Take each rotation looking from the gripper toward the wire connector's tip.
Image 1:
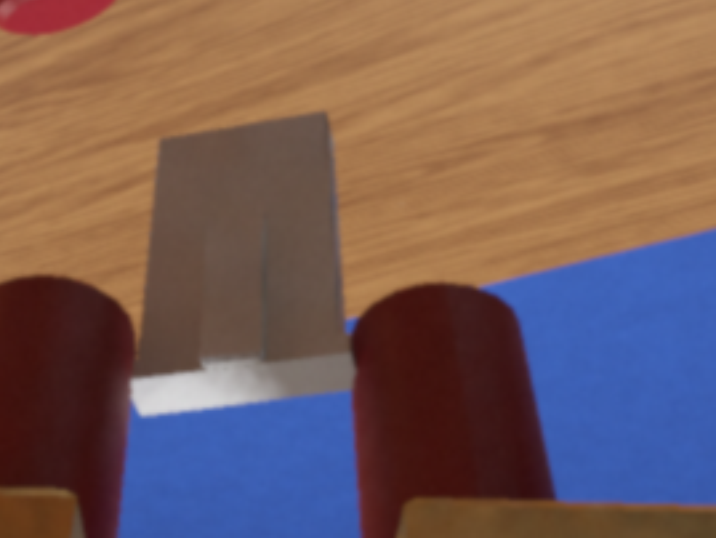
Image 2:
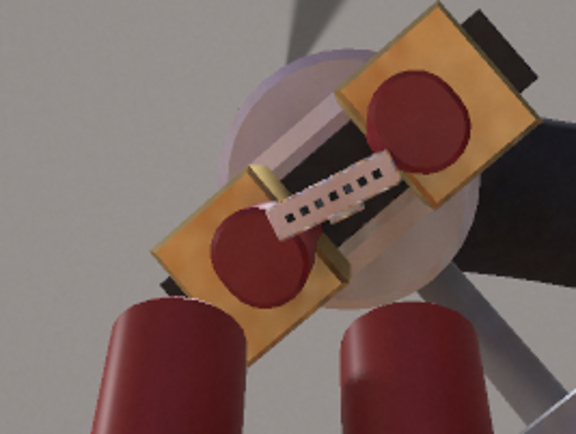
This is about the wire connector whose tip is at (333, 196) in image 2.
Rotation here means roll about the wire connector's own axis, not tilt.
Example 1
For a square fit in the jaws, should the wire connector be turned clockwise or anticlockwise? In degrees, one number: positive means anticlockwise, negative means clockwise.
-13.9
